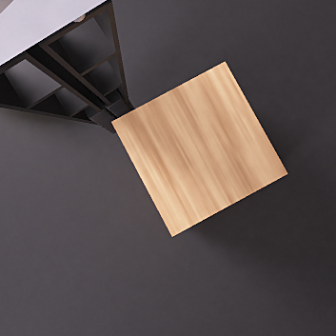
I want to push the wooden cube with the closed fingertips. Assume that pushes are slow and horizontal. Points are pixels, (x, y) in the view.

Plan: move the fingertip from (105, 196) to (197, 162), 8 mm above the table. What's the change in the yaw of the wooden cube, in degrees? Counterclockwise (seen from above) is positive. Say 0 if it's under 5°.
0
